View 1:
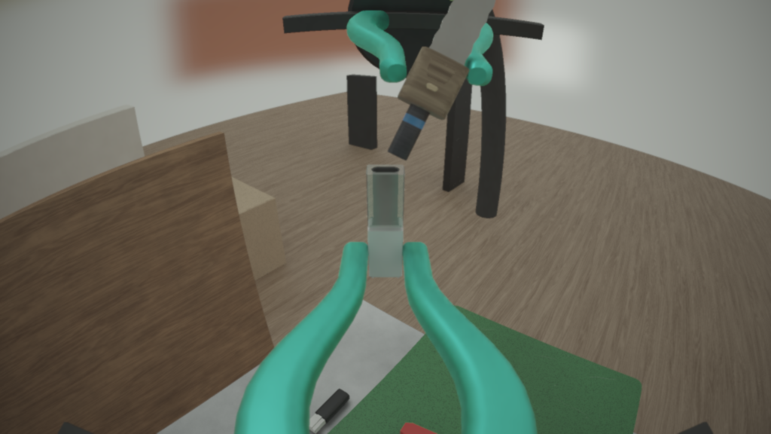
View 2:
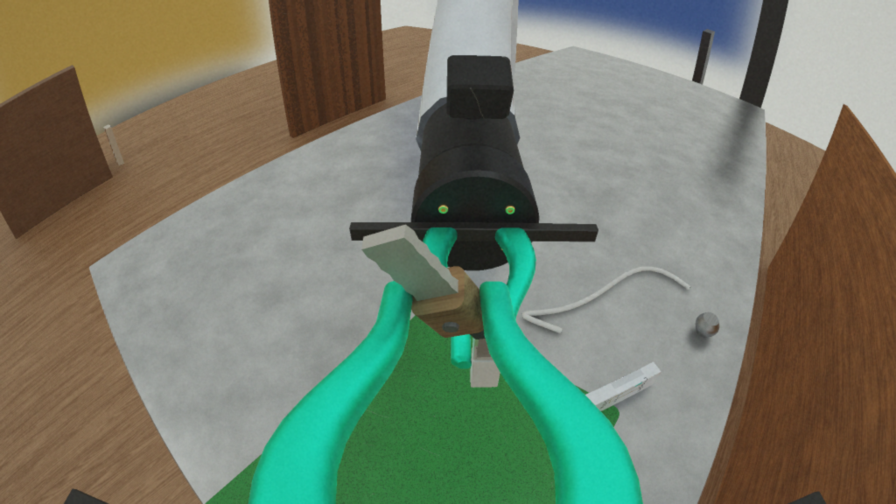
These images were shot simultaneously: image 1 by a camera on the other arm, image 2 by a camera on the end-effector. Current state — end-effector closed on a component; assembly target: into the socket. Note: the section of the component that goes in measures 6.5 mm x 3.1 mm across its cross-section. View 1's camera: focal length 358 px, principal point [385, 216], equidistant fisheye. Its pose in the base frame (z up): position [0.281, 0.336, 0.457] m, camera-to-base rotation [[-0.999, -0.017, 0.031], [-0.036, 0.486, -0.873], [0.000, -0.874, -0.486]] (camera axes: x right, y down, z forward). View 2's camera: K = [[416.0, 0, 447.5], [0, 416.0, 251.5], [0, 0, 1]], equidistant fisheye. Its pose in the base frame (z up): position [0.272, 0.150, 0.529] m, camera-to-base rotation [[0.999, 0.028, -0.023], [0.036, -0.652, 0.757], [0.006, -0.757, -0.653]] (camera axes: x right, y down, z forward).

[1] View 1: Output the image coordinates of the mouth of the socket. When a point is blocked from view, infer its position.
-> [385, 169]
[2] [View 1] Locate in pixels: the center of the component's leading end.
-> [396, 156]
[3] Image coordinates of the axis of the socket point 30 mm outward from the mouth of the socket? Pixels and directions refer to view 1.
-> [385, 63]
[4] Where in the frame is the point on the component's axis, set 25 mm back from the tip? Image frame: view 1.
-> [433, 82]
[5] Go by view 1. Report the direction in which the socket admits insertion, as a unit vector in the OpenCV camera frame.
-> [0.00, 0.87, 0.50]
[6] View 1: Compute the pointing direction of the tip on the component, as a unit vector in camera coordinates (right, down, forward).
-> [-0.44, 0.87, 0.22]
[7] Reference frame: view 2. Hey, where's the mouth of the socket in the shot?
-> [491, 321]
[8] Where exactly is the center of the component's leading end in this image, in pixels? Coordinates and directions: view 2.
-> [482, 334]
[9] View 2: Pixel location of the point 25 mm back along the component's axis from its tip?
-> [449, 302]
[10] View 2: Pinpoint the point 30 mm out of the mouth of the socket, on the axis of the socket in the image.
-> [499, 254]
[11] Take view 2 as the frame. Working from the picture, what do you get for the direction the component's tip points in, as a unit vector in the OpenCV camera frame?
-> [0.43, 0.51, 0.74]
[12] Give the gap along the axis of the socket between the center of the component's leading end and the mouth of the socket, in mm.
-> 1.6
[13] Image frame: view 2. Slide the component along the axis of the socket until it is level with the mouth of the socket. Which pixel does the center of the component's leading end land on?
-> [482, 337]
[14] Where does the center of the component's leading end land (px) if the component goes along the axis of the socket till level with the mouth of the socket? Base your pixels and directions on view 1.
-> [396, 161]
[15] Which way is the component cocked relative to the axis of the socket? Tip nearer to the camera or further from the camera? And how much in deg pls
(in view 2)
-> 19 degrees further
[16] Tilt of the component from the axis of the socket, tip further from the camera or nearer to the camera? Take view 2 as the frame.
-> Further
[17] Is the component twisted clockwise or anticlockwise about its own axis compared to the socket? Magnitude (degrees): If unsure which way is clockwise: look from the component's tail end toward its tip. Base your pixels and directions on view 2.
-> 5 degrees clockwise
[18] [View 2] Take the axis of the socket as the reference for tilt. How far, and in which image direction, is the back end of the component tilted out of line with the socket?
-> 23° to the left
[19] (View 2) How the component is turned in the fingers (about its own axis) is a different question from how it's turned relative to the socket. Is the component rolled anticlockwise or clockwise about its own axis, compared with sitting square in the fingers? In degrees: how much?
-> 1 degree clockwise
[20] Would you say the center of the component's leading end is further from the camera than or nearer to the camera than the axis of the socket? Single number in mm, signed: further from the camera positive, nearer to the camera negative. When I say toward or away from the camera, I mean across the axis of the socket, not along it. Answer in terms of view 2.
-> -7.2
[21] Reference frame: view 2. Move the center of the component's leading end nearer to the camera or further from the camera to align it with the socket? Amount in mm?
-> 7.2 mm further
